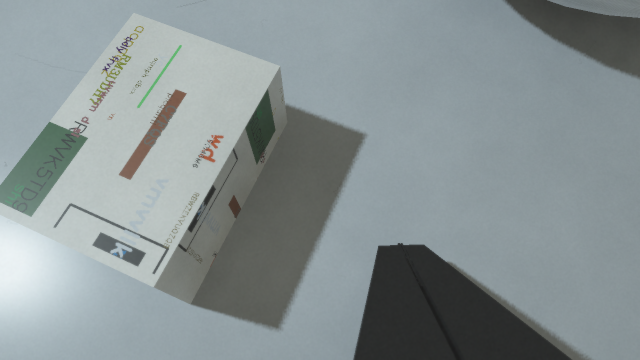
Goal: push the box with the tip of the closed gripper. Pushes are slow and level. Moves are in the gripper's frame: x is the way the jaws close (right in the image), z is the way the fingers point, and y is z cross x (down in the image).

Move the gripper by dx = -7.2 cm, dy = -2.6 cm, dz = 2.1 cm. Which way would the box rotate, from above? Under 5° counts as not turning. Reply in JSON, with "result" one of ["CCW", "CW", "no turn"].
{"result": "no turn"}

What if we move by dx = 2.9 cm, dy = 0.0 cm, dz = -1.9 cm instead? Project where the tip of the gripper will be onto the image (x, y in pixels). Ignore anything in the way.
(507, 288)
